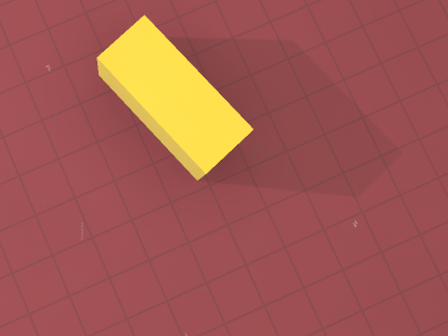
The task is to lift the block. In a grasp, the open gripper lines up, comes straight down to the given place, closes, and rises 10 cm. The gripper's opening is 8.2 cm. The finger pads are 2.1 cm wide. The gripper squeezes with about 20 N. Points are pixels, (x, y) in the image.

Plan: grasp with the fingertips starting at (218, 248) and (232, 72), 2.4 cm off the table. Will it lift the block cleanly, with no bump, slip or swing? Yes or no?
No
